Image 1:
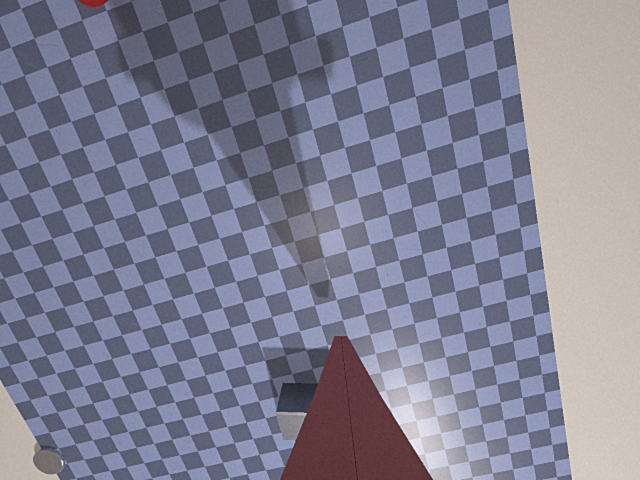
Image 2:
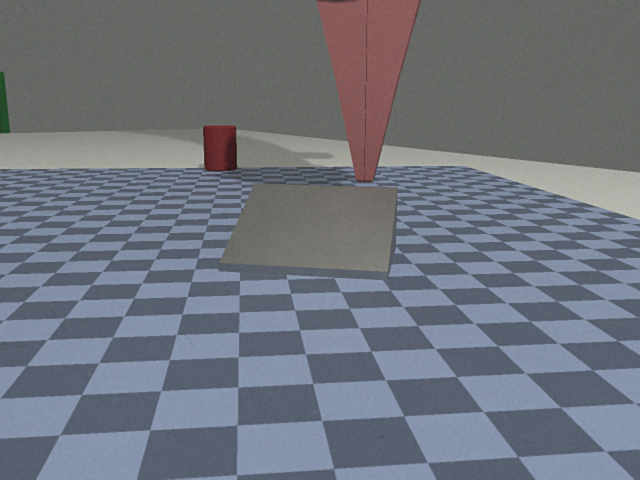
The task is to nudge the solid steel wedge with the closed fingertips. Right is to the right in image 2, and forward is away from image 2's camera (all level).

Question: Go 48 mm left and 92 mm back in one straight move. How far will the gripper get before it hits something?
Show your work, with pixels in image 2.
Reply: Path of the gripper's tip: (365, 181) to (237, 217)
Height above the table: 20 mm to 20 mm
After 43 mm, a finger hits the solid steel wedge at (332, 185).
Answer: About 43 mm
